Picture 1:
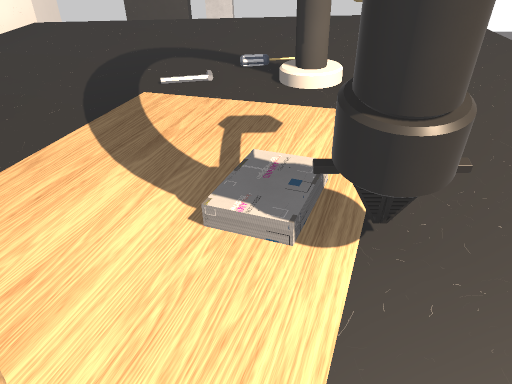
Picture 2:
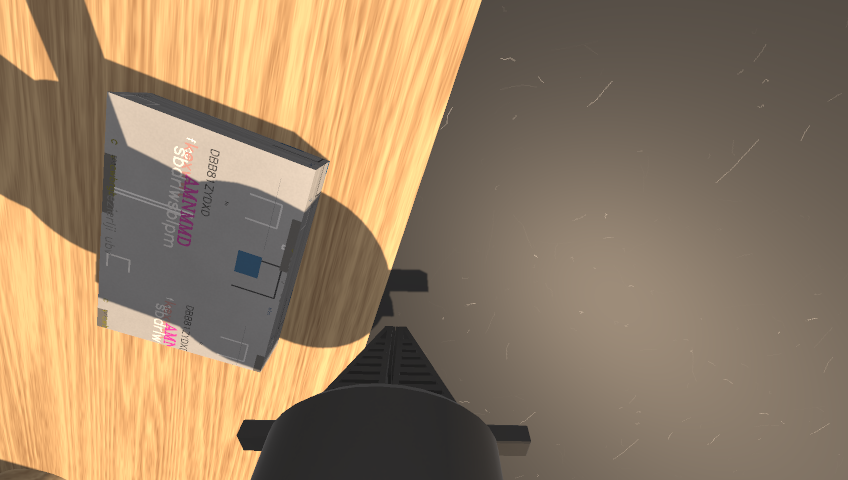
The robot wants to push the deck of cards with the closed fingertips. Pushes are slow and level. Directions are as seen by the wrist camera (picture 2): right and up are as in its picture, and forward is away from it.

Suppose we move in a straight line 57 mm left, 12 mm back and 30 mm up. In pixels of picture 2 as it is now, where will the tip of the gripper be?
(255, 268)

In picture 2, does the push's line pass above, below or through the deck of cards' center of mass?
Through it

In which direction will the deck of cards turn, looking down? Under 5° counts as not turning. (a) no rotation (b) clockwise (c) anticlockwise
a

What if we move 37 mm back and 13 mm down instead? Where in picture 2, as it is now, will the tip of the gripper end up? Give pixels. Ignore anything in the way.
(387, 398)

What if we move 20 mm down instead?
(396, 376)
